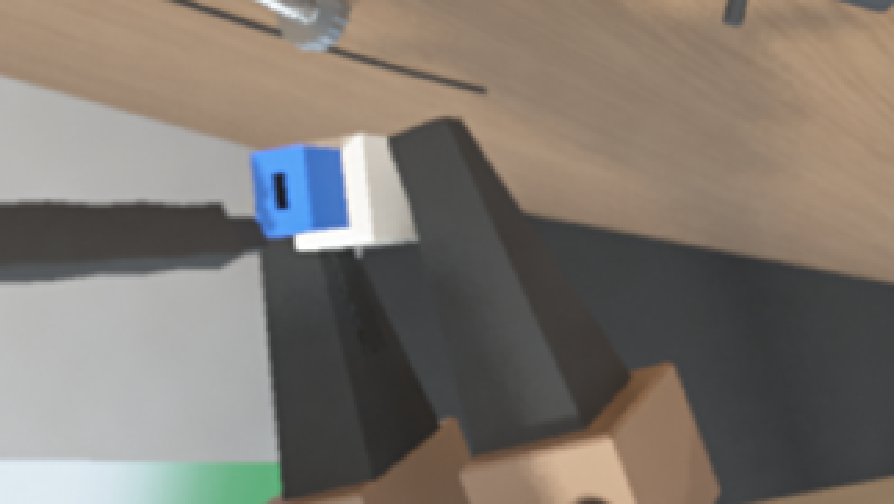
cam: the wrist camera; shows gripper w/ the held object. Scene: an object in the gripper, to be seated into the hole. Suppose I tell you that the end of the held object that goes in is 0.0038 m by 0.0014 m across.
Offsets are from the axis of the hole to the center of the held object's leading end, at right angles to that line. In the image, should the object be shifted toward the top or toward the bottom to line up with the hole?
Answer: Toward the top
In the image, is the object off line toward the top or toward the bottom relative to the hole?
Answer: Toward the bottom
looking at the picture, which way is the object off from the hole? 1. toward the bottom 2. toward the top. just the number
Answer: 1
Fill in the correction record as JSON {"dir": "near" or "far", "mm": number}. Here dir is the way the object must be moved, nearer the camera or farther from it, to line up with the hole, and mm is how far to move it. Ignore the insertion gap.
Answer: {"dir": "near", "mm": 0.8}
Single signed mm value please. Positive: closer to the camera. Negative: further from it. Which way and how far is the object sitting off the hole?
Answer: -0.8
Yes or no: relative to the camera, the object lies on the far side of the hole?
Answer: Yes
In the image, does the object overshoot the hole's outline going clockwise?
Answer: No.
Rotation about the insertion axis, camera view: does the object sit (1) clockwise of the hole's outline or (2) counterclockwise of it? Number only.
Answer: 2
